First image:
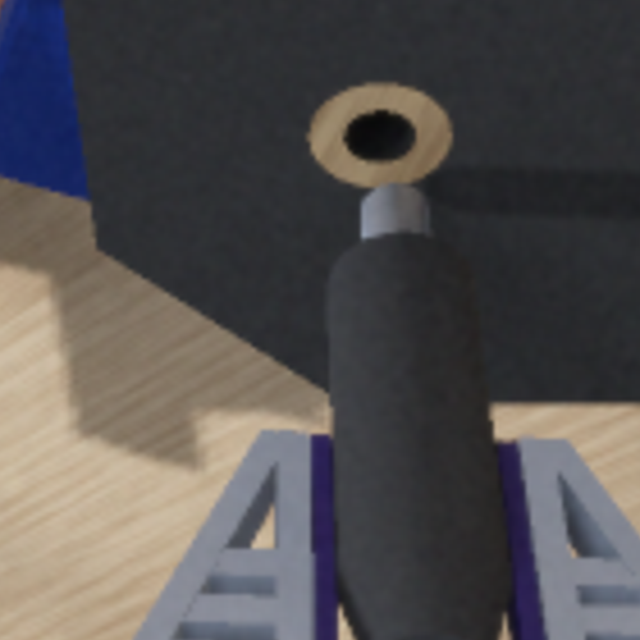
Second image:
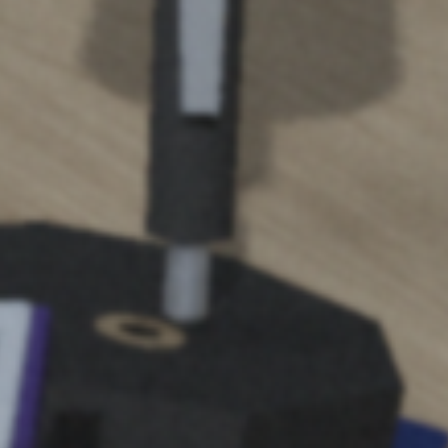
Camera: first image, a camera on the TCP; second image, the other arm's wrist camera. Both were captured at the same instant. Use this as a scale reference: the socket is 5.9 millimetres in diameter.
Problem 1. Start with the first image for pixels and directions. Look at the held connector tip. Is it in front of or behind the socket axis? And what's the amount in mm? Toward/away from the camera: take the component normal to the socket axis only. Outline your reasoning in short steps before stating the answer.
The first image: leading end at (394, 204), socket at (380, 136)
The second image: leading end at (185, 318), socket at (140, 330)
Let g be the gap along the axis, d the offset away from the first image's camera, and s the offset to the right in the first image
s ≈ 1.0 mm
In the first image it looks 5.5 mm out along the axis: 0.69 g + 0.73 d = 5.5
In the second image it looks 5.4 mm across the axis (right is positive): 1.0 d - 0.05 s = 5.4
Solving: g = 2.2 mm, d = 5.4 mm
=> behind, 5.4 mm
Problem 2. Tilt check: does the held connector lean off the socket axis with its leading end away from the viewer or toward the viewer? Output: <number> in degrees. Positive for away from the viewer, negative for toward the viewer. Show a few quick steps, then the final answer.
Leading end at (394, 204)
30 mm back along its center line: (414, 464)
If it were straight, that would be at (401, 506)
The difference has a component of 37.6 px toward the viewer
At about 8.49 px/mm, that's 37.6 / 8.49 = 4.4 mm
Its back end leans asin(4.4 / 30) = 8° that way, so its leading end points away from the viewer
=> +8
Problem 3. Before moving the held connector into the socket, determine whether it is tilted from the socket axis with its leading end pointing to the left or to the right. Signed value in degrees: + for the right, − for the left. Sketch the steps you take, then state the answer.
Leading end at (394, 204)
30 mm back along its center line: (414, 464)
If it were straight, that would be at (401, 506)
The difference has a component of 13.2 px to the right
At about 14.33 px/mm, that's 13.2 / 14.33 = 0.9 mm
Its back end leans asin(0.9 / 30) = 2° that way, so its leading end points to the left
=> -2
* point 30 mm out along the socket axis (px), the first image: (385, 433)
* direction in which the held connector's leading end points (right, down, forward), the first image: [0.02, -0.61, 0.79]
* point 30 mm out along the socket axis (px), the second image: (185, 100)
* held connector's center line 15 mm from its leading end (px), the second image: (190, 202)
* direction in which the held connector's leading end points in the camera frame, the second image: [-0.05, 0.99, 0.15]
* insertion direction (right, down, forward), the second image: [-0.19, 0.97, 0.17]
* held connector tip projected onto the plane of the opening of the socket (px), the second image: (181, 336)
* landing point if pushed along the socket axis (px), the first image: (393, 184)
